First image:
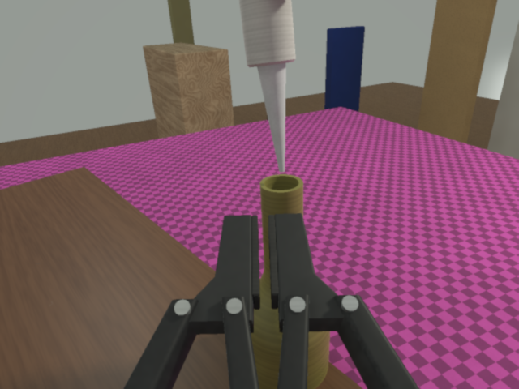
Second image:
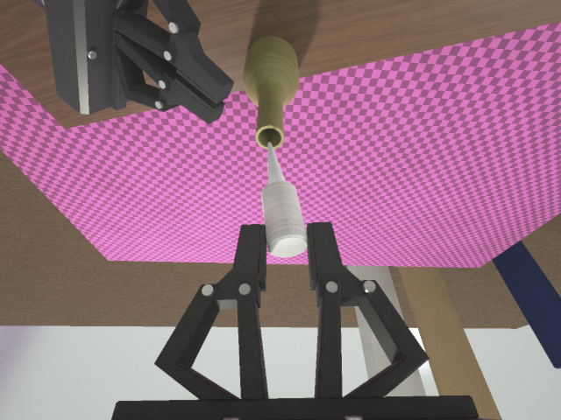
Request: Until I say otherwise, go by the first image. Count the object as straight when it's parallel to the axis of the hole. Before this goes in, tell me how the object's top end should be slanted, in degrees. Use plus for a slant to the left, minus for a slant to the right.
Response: -4°
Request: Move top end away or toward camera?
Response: toward
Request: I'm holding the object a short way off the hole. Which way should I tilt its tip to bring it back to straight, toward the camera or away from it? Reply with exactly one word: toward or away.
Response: away
